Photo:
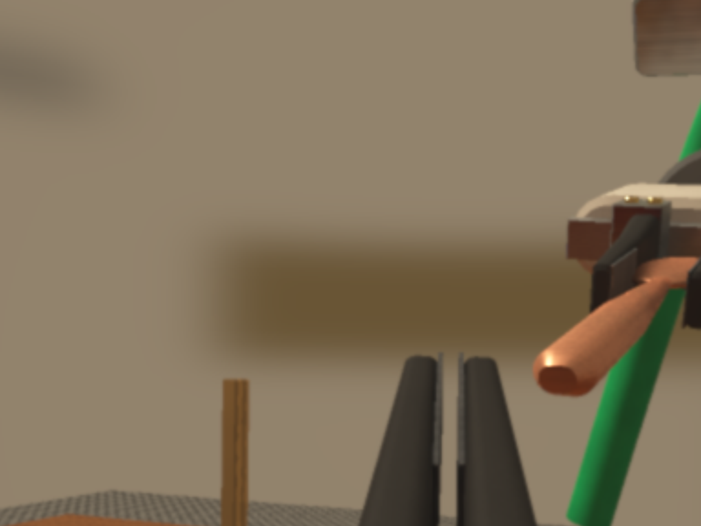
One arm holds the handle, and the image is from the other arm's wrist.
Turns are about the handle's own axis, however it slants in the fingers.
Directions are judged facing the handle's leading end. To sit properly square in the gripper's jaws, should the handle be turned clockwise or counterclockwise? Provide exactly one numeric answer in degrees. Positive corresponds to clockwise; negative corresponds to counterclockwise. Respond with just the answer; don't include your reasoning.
3

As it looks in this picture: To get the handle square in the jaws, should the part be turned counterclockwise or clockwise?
Clockwise
